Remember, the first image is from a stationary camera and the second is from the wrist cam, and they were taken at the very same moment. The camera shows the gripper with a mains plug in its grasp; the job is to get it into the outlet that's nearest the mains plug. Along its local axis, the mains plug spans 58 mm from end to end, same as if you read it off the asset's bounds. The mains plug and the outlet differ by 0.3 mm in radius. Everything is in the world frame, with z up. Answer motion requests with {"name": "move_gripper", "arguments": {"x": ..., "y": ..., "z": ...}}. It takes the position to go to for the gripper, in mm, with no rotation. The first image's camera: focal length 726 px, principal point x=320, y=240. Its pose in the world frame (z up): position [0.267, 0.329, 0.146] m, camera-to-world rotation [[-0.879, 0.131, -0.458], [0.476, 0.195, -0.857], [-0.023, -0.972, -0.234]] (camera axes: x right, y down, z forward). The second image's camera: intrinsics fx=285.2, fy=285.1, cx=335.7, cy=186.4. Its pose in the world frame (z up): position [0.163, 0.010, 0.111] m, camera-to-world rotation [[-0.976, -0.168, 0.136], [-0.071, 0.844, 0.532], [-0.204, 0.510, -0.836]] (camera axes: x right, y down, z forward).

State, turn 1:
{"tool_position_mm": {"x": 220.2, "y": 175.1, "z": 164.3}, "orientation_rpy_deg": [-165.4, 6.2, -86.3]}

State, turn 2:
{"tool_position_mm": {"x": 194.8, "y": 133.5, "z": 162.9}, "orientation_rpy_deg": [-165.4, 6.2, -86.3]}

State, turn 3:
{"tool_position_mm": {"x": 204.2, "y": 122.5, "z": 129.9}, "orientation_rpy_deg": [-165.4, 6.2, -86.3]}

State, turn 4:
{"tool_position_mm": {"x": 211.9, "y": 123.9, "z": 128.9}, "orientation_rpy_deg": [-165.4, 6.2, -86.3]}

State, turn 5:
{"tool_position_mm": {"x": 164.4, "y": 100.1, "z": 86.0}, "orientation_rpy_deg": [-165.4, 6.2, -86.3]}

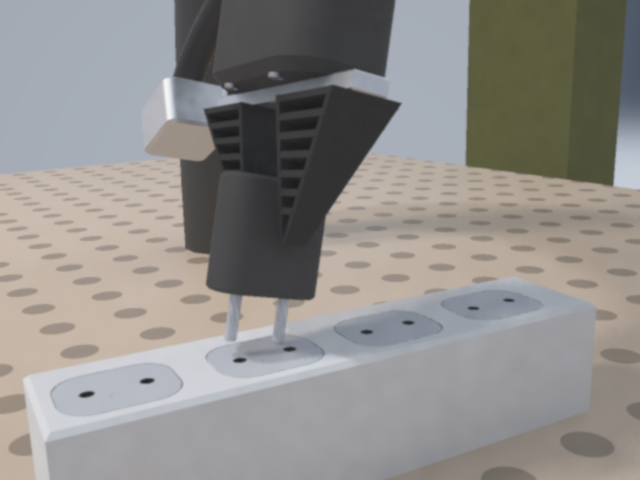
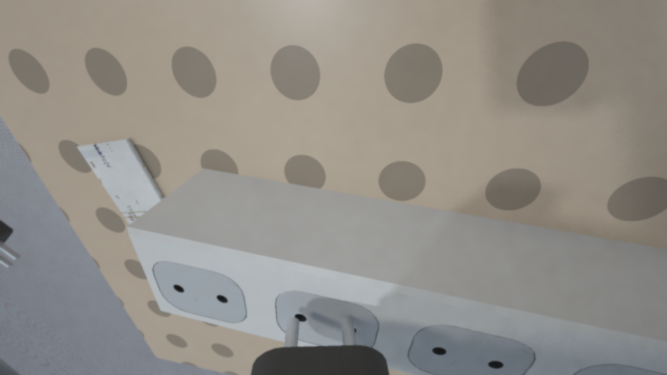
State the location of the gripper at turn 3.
{"x": 204.2, "y": 122.5, "z": 129.9}

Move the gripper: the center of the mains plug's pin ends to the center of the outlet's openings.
{"name": "move_gripper", "arguments": {"x": 163.1, "y": 106.4, "z": 83.0}}
